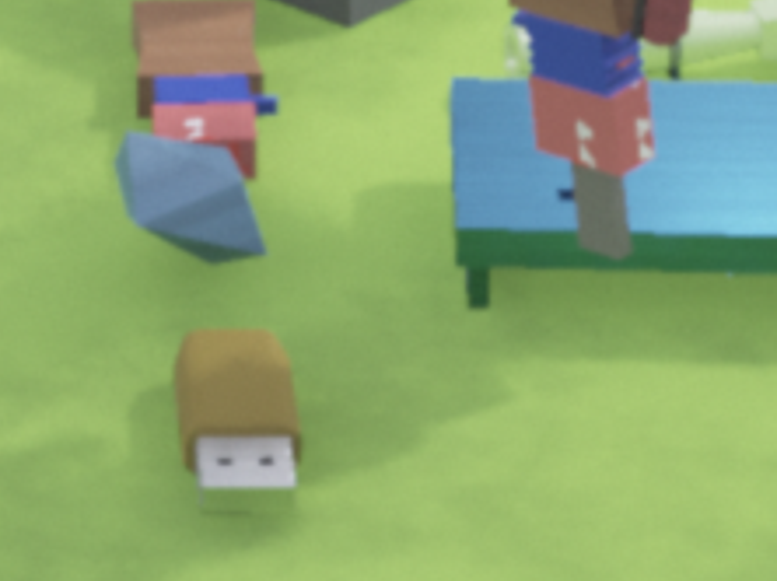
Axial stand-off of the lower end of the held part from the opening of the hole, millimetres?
0.9 mm
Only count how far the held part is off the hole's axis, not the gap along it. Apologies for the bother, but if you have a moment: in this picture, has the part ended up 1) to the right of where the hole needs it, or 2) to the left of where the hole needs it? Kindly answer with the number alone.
1
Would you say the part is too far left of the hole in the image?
No
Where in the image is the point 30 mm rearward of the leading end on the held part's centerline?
[584, 50]
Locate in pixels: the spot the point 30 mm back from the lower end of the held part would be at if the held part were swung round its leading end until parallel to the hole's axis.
[618, 49]
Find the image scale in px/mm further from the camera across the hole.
3.3
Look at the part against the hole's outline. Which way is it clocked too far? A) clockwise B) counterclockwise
A
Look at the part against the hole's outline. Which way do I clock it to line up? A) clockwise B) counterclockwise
B
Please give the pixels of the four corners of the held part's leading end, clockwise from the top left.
[579, 247], [591, 239], [632, 253], [620, 260]
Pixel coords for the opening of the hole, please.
[587, 195]
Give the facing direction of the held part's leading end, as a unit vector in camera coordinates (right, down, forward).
[0.19, 0.88, 0.44]
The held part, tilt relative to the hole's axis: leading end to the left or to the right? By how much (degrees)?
right, 8.2°
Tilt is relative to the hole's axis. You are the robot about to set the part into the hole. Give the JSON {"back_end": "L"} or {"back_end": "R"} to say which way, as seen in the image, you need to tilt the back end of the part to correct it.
{"back_end": "R"}
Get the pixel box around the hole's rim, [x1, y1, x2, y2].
[557, 189, 618, 201]
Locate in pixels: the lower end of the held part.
[605, 250]
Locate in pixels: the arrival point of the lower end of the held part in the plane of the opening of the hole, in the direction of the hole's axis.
[605, 256]
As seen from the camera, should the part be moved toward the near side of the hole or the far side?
far
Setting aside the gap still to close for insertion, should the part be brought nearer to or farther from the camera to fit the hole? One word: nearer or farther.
farther
